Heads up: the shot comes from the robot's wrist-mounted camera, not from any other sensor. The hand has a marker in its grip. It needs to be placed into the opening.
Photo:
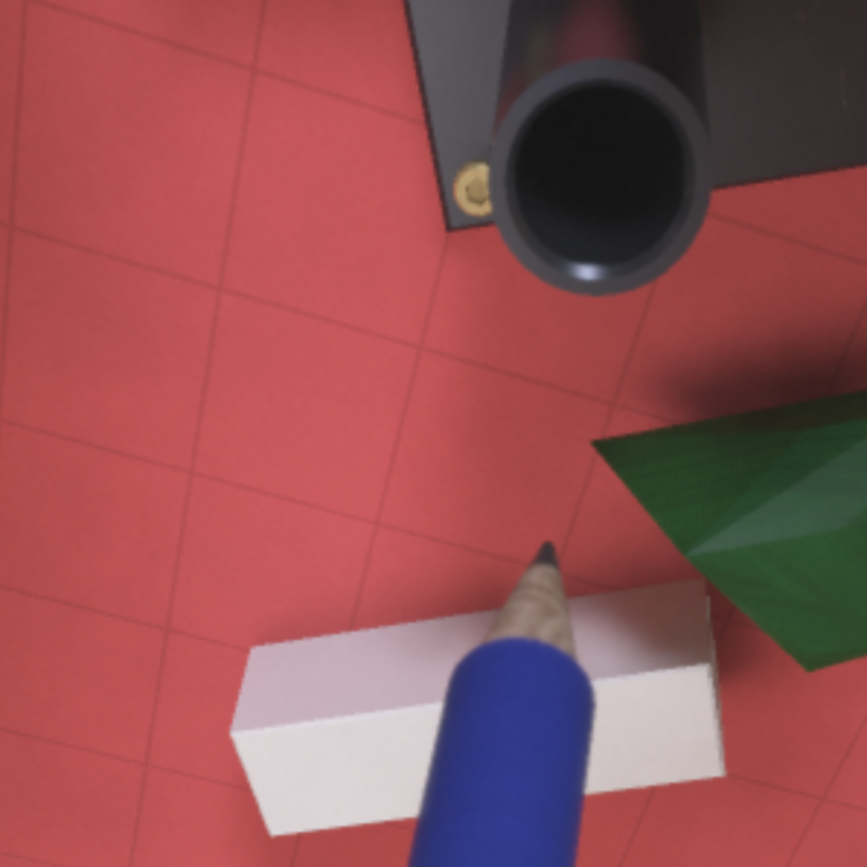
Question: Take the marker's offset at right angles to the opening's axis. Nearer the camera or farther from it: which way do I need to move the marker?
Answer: Nearer the camera.
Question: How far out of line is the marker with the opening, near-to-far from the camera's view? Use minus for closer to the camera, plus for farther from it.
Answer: +20.3 mm
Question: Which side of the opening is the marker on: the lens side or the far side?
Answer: the far side
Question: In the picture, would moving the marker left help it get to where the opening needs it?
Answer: No
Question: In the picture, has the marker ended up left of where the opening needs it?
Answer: Yes
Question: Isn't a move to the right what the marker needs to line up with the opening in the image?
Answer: Yes
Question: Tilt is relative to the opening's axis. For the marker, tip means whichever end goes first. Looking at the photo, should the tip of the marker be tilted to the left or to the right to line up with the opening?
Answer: To the left.
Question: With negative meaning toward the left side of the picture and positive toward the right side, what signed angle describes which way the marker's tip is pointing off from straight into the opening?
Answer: +3.8°
